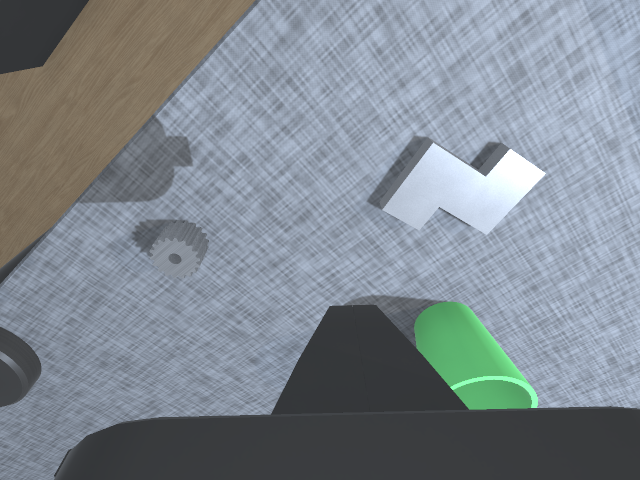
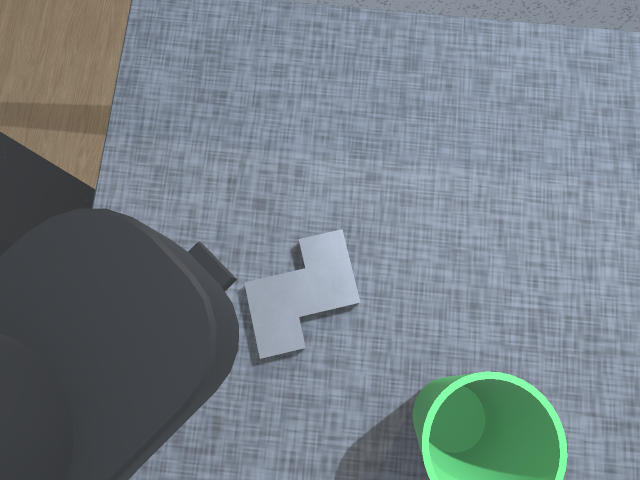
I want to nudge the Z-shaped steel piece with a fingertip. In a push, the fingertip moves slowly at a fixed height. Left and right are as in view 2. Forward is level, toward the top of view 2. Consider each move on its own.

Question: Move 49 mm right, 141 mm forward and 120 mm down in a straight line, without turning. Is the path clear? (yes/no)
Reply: yes

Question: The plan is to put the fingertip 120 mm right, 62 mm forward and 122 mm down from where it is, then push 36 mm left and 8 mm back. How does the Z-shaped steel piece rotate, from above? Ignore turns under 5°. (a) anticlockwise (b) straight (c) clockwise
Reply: b

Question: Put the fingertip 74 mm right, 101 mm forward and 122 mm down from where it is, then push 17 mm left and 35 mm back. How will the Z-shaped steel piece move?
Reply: It slides, and turns counterclockwise by about 20° (seen from above).

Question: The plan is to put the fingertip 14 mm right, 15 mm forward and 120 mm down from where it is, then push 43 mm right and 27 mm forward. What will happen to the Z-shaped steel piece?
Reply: It slides along with almost no turn.

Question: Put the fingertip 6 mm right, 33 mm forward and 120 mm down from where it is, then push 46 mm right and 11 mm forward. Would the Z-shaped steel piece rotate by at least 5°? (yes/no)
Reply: no

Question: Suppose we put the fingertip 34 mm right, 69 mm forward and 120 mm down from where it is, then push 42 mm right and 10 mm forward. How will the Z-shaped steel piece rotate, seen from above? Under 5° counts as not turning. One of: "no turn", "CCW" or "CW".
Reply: CW
